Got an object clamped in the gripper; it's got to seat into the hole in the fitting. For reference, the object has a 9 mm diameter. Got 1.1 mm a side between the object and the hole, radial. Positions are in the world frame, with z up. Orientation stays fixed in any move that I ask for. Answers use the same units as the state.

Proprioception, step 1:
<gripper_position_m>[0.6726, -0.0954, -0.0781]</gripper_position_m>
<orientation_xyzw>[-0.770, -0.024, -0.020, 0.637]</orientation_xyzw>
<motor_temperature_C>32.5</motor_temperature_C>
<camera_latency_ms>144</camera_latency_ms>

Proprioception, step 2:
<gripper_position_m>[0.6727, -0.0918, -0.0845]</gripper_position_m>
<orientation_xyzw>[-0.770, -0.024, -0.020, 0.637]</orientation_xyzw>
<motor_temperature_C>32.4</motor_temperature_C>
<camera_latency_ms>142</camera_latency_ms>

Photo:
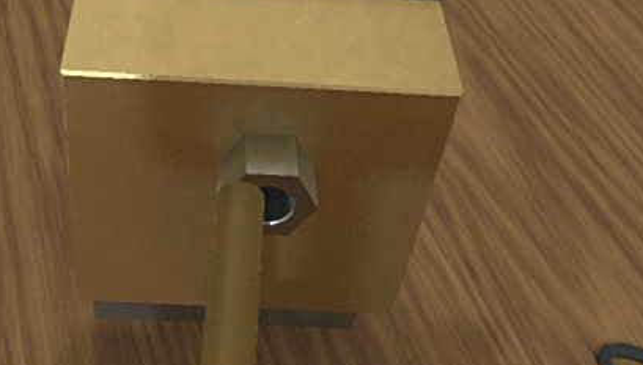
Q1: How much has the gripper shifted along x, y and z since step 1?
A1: [0.0001, 0.0036, -0.0064]
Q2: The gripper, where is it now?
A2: [0.6727, -0.0918, -0.0845]
